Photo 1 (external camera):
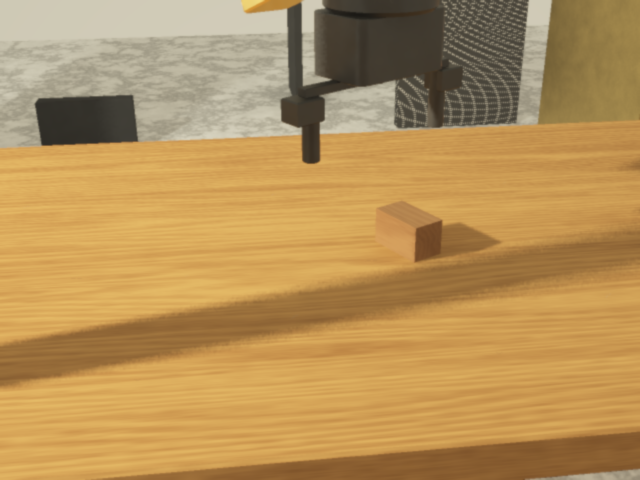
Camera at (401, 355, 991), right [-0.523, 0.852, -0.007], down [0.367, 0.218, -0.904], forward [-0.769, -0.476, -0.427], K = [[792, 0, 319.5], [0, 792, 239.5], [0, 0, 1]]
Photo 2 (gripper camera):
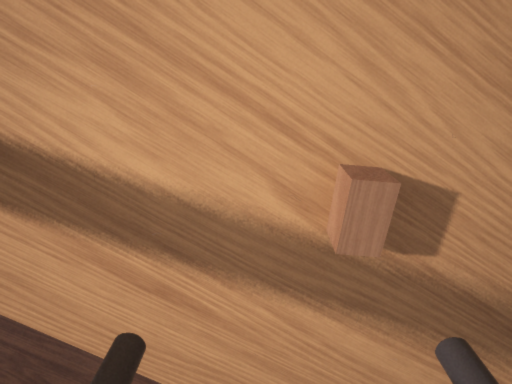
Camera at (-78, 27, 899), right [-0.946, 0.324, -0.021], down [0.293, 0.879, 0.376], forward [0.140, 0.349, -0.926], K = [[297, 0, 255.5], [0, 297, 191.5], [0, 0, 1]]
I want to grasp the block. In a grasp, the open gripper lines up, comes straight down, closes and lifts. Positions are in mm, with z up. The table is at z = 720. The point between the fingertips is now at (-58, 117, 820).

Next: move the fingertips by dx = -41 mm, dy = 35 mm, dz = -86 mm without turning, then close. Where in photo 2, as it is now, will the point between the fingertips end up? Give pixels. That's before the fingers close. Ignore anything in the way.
(354, 256)

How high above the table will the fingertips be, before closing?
14 mm

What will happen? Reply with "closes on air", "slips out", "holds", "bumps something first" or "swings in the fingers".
closes on air

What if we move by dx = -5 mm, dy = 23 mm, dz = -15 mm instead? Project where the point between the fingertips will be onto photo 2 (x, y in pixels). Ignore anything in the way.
(312, 350)

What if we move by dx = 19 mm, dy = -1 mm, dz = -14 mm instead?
(242, 324)

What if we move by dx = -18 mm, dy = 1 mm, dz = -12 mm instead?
(330, 311)

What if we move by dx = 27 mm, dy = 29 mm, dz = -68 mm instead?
(251, 293)

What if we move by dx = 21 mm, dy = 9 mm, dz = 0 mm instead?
(242, 373)
